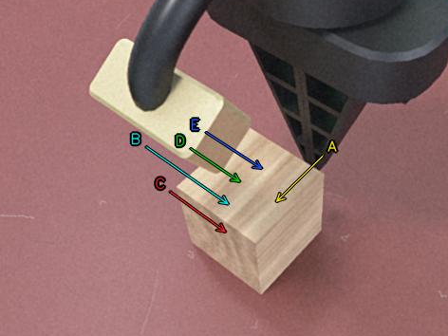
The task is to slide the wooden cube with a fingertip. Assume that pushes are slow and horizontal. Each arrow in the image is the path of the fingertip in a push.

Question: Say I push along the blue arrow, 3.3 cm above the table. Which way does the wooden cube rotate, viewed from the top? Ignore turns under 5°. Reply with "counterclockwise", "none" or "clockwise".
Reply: clockwise

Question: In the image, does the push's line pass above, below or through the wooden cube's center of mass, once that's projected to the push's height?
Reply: Above it

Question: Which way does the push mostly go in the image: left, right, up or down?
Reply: right
